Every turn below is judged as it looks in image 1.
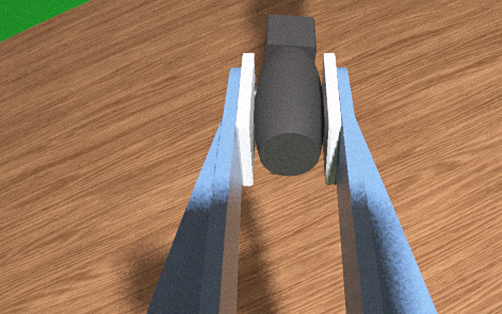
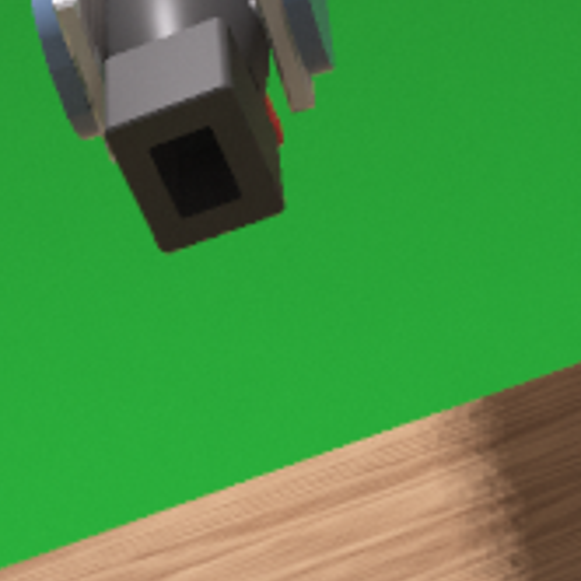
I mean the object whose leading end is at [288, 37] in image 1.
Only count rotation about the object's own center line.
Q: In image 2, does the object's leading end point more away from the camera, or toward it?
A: Toward
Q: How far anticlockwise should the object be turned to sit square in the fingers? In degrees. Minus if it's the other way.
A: 5
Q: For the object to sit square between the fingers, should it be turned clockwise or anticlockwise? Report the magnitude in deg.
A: Anticlockwise, 5°
